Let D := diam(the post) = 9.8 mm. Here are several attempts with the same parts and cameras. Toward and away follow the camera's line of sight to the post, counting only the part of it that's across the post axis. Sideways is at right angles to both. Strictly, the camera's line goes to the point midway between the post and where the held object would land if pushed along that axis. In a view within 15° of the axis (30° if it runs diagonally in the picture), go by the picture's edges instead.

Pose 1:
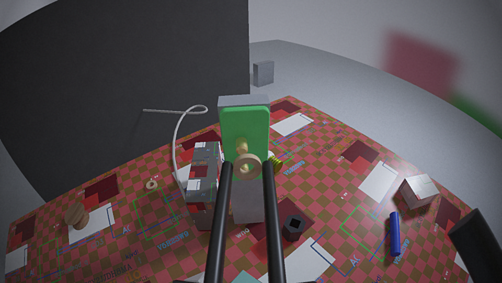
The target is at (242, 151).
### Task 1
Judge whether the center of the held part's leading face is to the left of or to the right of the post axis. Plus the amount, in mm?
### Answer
3.1 mm right
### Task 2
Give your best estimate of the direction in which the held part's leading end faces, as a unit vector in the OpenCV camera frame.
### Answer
[-0.10, -0.49, 0.86]

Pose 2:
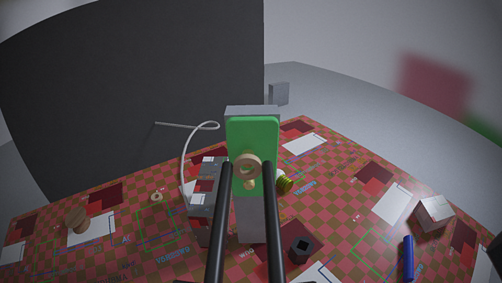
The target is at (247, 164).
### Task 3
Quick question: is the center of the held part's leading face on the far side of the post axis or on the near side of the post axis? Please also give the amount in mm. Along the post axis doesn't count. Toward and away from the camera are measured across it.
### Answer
0.0 mm
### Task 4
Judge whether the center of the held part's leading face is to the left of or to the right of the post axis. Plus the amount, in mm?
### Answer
0.3 mm left
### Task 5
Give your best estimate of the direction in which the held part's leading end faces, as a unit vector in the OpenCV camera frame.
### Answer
[0.00, -0.53, 0.85]

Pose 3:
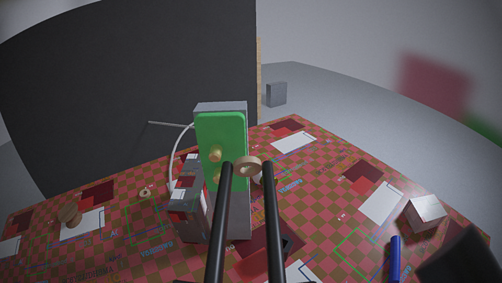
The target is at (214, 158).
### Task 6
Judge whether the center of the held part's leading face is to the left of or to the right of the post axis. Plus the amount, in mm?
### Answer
25.7 mm right
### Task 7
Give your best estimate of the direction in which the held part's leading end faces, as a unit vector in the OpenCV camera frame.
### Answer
[-0.10, -0.77, 0.63]

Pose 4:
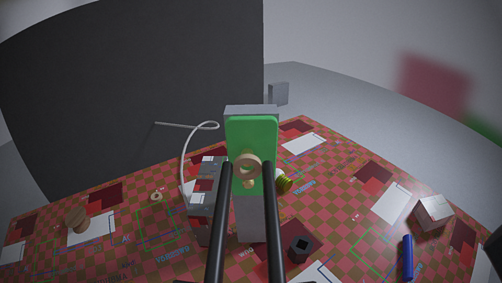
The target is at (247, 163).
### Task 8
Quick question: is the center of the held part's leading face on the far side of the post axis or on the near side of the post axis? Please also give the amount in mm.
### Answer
0.0 mm
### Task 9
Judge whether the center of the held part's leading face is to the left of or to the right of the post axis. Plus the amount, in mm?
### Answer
0.3 mm right
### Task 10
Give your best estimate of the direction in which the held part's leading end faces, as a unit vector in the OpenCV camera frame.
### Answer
[0.00, -0.53, 0.85]

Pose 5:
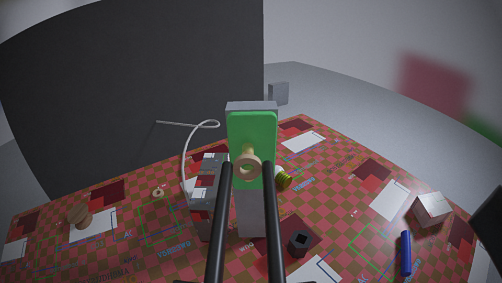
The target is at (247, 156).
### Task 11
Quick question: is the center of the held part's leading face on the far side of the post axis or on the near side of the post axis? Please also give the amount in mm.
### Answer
0.0 mm
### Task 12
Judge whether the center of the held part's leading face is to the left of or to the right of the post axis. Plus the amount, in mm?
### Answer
0.0 mm
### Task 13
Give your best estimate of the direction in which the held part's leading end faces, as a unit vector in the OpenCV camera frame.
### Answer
[0.00, -0.53, 0.85]

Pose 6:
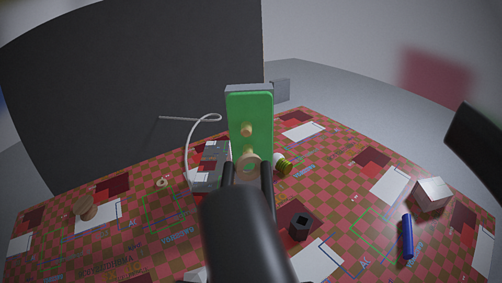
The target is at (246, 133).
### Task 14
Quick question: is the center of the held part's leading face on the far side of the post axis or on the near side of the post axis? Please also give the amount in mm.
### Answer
10.8 mm to the far side
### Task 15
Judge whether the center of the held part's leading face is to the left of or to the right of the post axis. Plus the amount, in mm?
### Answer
2.3 mm right
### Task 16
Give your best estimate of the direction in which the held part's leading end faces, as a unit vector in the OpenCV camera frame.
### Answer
[-0.31, -0.41, 0.86]

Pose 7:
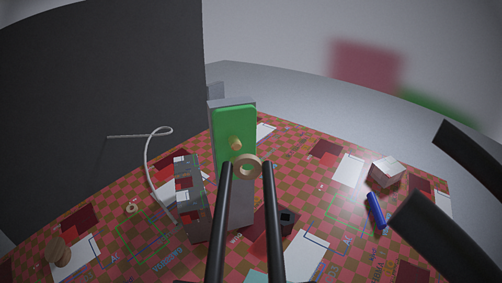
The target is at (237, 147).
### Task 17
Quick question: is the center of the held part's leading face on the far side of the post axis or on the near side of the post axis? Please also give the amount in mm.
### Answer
2.9 mm to the near side
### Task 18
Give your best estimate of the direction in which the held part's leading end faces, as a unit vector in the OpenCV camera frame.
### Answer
[0.00, -0.53, 0.85]
